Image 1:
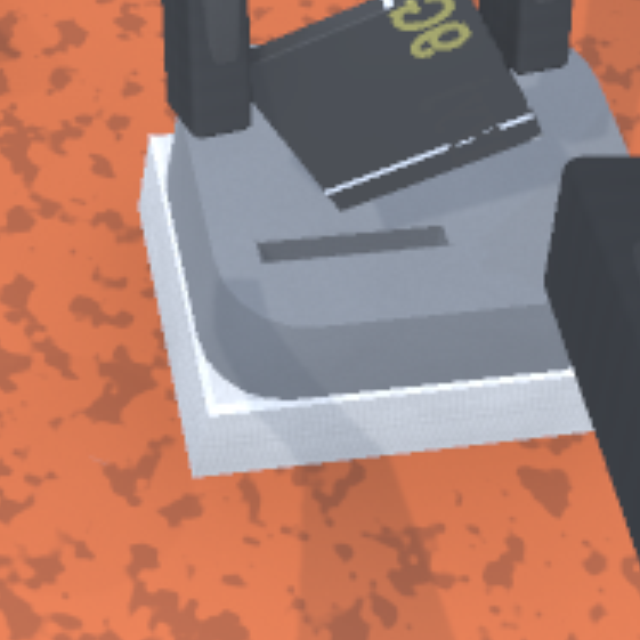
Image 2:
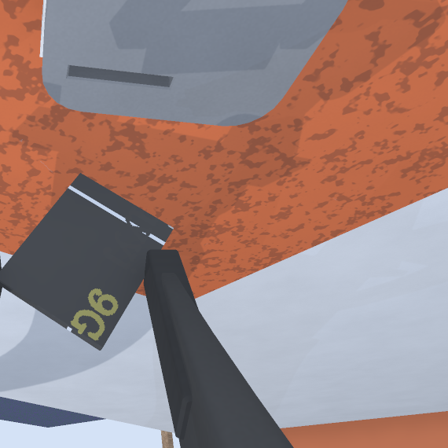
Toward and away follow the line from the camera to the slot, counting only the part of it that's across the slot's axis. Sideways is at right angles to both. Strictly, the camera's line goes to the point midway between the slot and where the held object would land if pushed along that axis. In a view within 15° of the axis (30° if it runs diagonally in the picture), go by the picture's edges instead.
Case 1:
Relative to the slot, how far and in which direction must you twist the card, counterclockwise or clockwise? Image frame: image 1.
Twist it 2° counterclockwise.

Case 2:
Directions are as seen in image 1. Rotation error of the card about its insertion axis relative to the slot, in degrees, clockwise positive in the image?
+2

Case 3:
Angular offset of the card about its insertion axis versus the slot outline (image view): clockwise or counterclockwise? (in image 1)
clockwise

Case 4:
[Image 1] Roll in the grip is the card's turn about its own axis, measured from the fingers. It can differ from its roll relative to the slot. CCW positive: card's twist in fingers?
-10°

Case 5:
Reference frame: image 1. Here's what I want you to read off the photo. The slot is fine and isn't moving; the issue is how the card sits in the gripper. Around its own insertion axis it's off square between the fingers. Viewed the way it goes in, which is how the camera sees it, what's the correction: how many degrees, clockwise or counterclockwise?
10 degrees counterclockwise

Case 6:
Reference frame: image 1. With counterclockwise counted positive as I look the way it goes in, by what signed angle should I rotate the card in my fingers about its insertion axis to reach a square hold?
10°

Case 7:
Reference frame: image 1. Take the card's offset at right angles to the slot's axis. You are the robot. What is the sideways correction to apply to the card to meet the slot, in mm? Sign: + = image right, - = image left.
-6.2 mm

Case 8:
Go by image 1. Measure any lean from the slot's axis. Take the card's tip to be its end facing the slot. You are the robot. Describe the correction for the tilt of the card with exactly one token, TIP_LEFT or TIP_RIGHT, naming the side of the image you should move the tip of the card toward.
TIP_LEFT

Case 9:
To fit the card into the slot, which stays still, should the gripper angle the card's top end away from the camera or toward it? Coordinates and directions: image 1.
Angle the top end 18 degrees away from the camera.

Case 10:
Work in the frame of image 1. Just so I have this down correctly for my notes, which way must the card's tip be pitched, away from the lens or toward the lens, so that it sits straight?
Toward

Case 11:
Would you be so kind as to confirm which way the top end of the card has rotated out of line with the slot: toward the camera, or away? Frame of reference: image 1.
Toward

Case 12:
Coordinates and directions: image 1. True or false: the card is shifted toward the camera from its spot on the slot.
True

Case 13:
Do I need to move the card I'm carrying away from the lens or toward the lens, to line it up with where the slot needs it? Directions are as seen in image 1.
I need to move it away from the lens.

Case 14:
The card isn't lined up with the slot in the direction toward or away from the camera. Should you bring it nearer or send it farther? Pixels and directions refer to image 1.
Farther
